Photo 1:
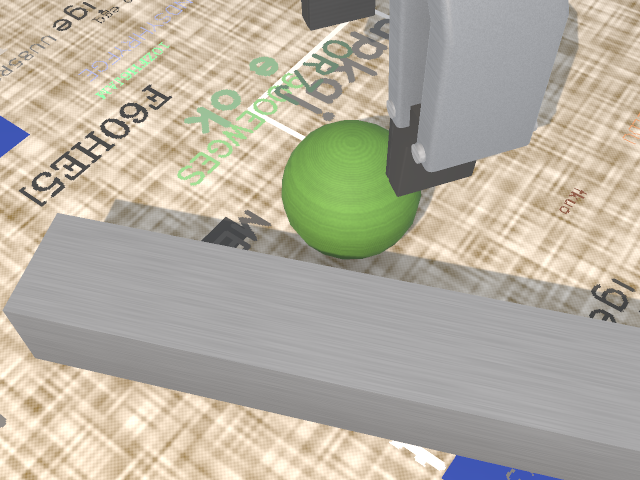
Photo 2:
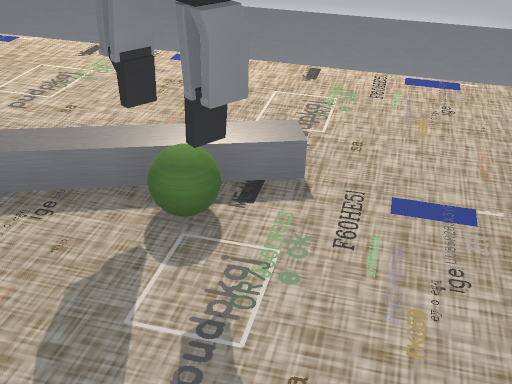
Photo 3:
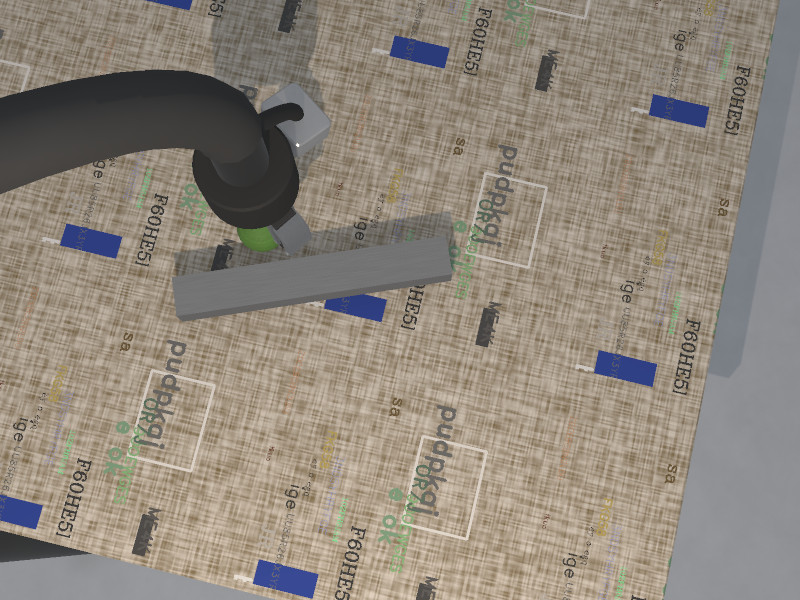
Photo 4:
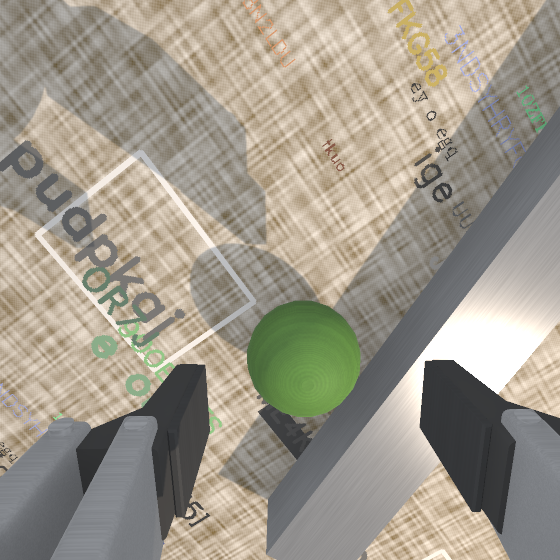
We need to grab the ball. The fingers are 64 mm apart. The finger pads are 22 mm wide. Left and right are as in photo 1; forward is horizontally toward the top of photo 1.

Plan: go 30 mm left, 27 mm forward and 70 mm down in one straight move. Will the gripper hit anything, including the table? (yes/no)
yes
